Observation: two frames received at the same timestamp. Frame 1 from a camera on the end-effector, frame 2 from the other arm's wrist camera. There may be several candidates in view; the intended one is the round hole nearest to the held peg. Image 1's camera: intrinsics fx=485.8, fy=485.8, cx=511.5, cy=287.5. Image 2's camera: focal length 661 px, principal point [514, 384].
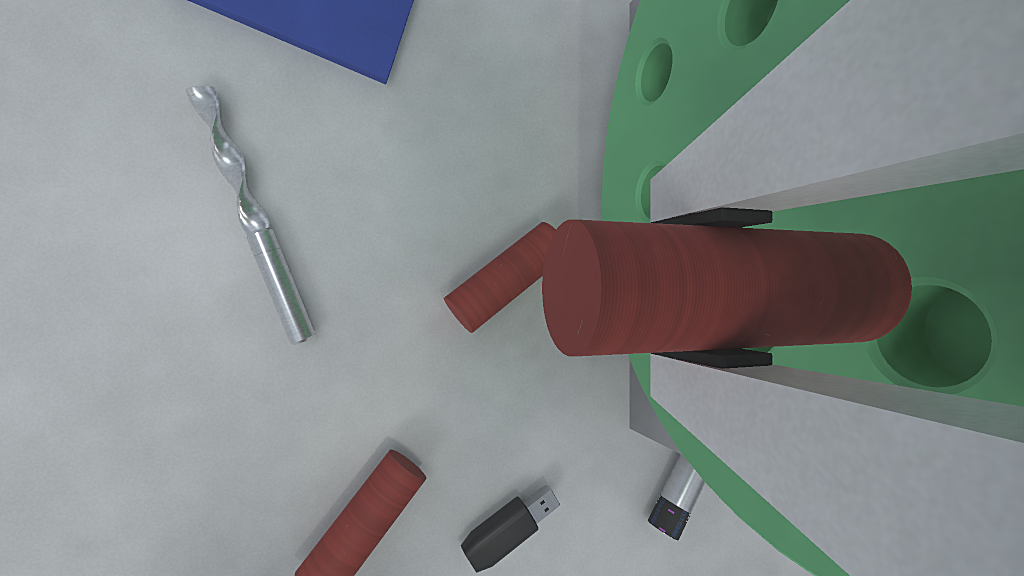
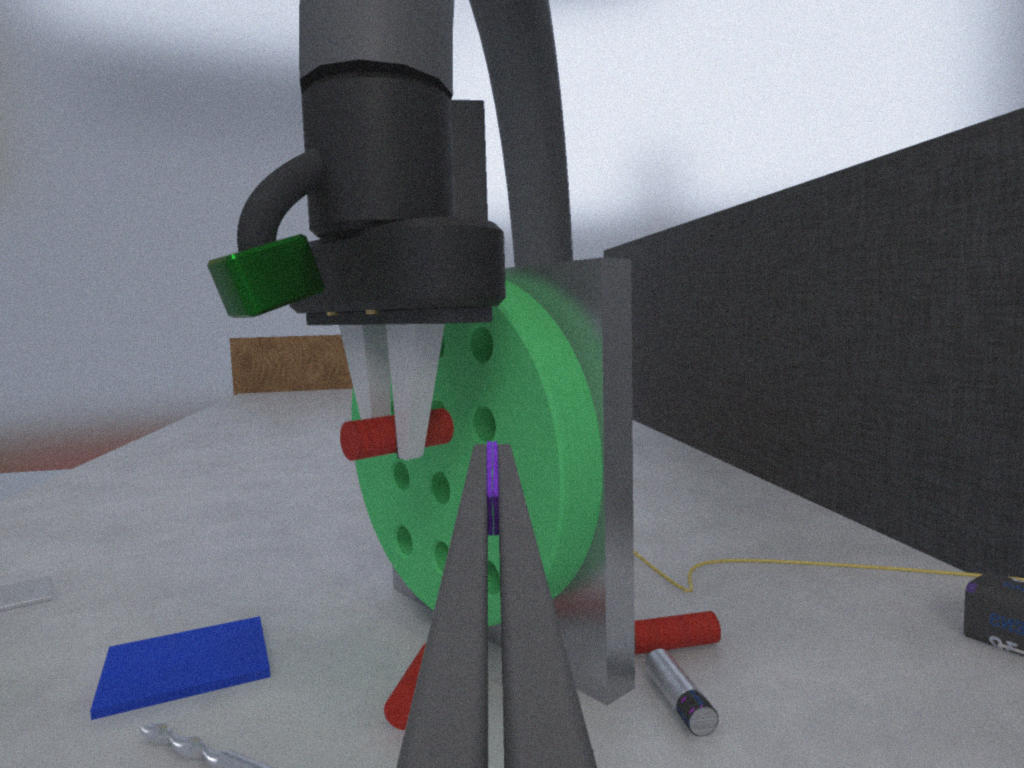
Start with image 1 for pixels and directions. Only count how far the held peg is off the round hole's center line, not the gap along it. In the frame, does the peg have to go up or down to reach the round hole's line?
It has to go down in the frame.
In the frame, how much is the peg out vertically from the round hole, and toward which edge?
8.0 mm, toward the top edge
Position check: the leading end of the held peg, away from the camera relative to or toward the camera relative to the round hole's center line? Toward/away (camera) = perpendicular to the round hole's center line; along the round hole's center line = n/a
toward
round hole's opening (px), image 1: [922, 335]
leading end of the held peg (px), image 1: [852, 288]
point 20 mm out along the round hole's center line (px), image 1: [835, 339]
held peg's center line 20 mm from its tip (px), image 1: [751, 288]
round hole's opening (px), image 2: [482, 424]
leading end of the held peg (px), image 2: [443, 425]
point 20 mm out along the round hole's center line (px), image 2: [448, 430]
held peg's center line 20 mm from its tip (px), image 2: [407, 431]
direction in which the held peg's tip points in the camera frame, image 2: [0.74, -0.09, 0.66]
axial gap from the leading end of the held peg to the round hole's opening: 17.3 mm
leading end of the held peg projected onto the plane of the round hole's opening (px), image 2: [471, 421]
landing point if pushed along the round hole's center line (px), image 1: [927, 288]
